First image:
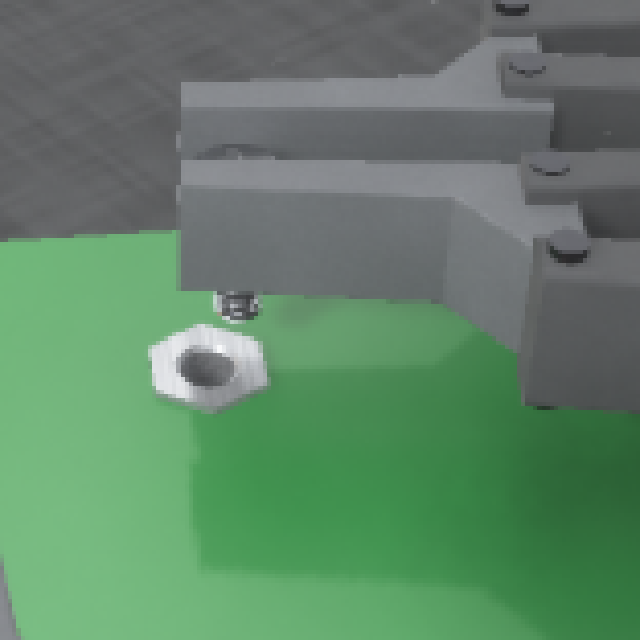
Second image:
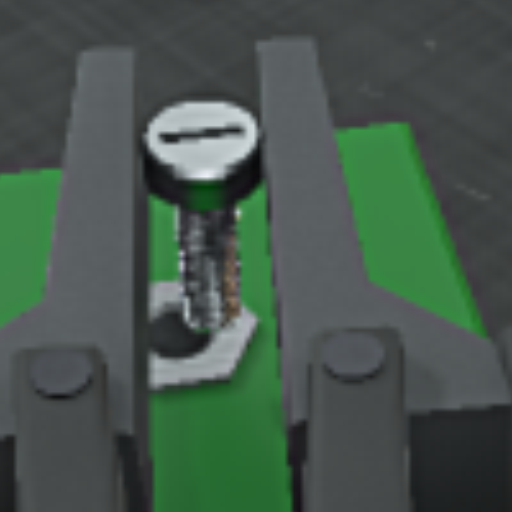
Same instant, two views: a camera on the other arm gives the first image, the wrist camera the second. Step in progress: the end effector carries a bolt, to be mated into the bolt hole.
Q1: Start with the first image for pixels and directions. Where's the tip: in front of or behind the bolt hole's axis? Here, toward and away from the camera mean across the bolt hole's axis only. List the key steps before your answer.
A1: The first image: tip at (238, 309), bolt hole at (207, 365)
The second image: tip at (212, 313), bolt hole at (178, 329)
Let g be the gap along the axis, d the offset away from the first image's camera, and s the offset to the right in the first image
s ≈ 3.8 mm
In the first image it looks 7.3 mm out along the axis: 0.75 g + 0.66 d - 0.01 s = 7.3
In the second image it looks 3.6 mm across the axis (right is positive): 1.0 d - 0.1 s = 3.6
Solving: g = 6.3 mm, d = 4.0 mm
So: Behind

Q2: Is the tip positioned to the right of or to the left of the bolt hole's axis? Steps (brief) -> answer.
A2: Tip at (238, 309), bolt hole at (207, 365)
Gap along the axis ≈ 6.2 mm
Pushed straight in, it lands at (237, 346)
Its miss has a component of 28.8 px to the right
Scale that way ≈ 7.65 px/mm
Offset = 28.8 / 7.65 = 3.8 mm
So: Right
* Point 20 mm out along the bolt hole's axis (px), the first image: (210, 244)
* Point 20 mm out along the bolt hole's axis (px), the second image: (162, 188)
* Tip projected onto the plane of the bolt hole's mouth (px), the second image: (216, 355)
